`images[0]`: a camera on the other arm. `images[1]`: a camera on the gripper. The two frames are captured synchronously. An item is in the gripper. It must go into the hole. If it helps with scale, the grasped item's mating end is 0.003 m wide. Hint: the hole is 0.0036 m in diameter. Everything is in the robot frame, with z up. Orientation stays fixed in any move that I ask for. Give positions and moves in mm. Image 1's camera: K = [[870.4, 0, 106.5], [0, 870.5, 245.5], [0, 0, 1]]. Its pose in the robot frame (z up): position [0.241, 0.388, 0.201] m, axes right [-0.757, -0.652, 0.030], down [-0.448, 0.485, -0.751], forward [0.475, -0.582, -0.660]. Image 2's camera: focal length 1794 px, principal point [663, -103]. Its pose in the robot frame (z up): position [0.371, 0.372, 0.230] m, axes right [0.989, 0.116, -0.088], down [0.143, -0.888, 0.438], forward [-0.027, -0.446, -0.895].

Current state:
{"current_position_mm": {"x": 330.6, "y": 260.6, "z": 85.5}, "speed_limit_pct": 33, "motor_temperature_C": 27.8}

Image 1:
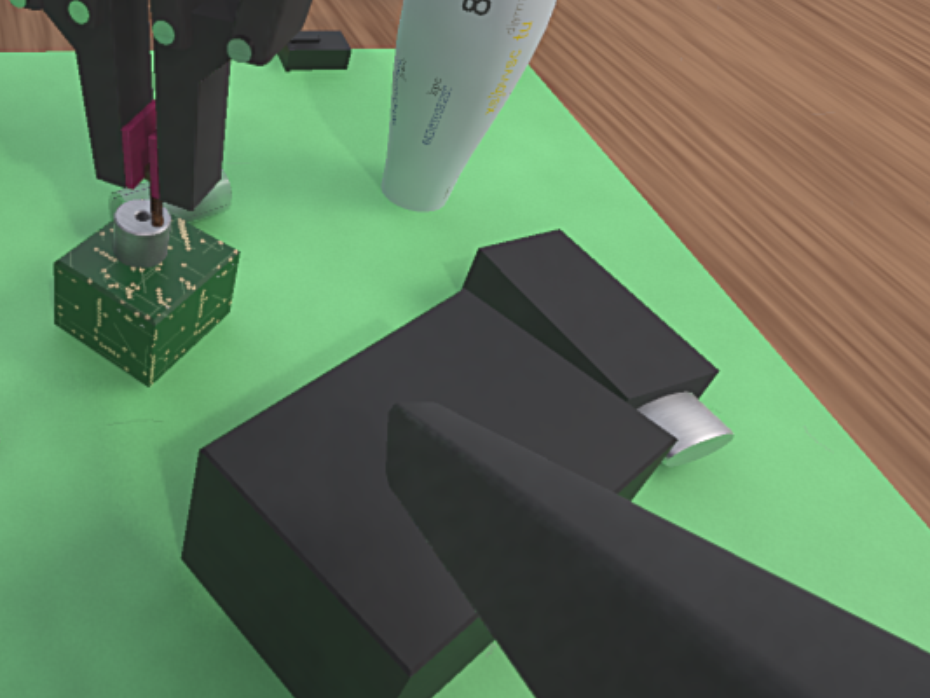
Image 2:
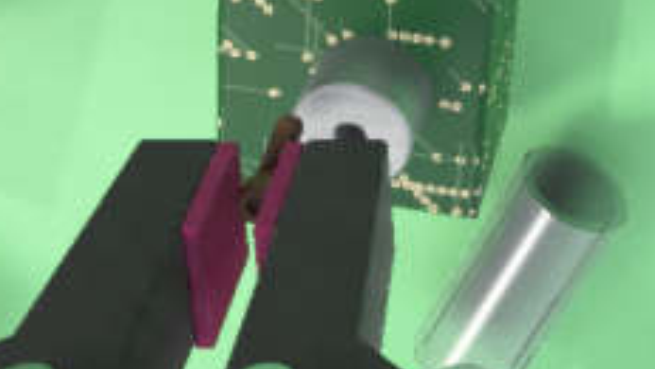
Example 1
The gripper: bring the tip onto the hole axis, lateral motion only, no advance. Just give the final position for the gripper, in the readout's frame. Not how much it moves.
{"x": 336.5, "y": 258.5, "z": 85.5}
